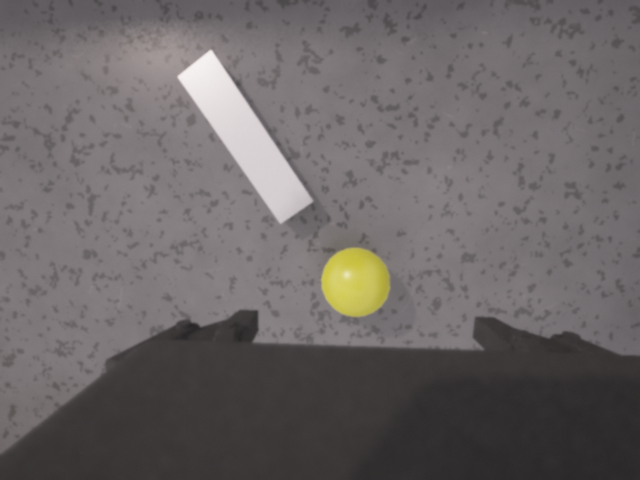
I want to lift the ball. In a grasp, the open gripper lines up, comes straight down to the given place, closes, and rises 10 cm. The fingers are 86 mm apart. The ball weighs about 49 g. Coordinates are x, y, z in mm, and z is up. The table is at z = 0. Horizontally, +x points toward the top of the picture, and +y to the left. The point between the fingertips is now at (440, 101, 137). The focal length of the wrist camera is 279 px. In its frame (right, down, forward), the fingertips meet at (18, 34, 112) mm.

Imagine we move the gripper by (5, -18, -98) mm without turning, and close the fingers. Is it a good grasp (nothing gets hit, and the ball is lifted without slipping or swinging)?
No

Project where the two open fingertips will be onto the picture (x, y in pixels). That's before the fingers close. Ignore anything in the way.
(314, 257) and (430, 260)

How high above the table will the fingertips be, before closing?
39 mm
